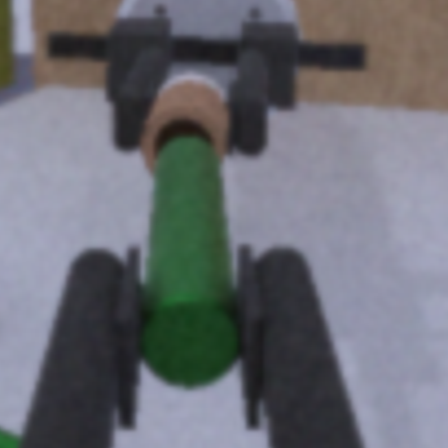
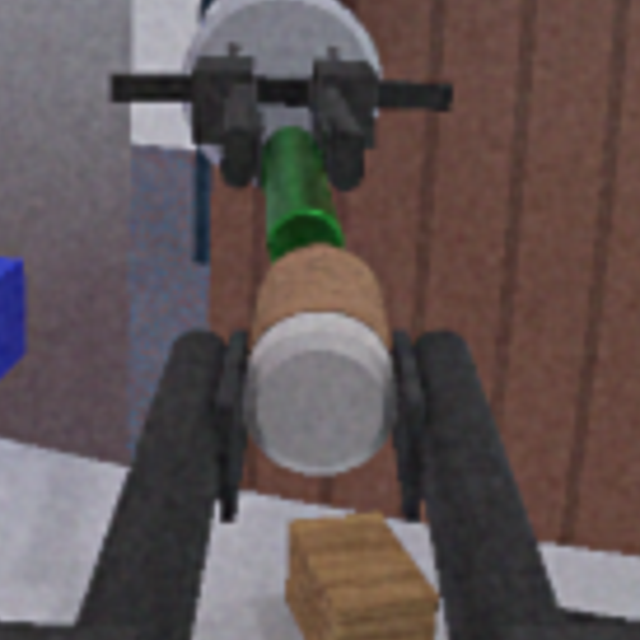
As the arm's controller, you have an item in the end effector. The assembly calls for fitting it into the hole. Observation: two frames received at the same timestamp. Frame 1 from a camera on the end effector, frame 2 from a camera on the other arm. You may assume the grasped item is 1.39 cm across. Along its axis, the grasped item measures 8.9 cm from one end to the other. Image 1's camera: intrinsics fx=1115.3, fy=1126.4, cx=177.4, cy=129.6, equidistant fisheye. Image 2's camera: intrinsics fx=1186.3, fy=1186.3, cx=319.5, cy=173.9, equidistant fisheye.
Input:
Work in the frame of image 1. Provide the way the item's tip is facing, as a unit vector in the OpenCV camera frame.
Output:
[0.01, -0.22, 0.97]
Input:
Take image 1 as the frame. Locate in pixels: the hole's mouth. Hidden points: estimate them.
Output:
(183, 148)
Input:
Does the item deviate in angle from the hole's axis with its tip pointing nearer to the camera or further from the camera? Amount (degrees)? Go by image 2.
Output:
1° further
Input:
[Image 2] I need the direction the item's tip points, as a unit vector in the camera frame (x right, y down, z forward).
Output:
[0.05, 0.21, -0.98]
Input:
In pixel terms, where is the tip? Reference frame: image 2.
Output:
(305, 247)
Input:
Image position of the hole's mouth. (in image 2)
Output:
(320, 306)
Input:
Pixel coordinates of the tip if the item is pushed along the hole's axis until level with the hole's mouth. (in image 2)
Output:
(304, 290)
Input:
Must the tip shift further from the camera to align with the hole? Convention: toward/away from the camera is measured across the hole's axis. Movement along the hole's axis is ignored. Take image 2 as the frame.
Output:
yes
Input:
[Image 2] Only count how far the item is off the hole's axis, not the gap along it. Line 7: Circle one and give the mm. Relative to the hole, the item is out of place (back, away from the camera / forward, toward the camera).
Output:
Forward, toward the camera, 3 mm
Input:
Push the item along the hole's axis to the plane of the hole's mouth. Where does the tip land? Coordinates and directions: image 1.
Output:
(194, 138)
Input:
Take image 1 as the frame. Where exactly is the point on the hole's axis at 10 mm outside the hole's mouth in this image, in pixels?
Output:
(180, 160)
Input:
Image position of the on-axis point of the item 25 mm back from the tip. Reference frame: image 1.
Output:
(188, 203)
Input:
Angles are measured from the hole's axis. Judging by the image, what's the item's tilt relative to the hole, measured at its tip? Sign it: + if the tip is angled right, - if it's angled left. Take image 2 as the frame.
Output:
3°
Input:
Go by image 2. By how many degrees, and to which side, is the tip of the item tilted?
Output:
3° to the right
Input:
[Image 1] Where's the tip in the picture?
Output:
(188, 169)
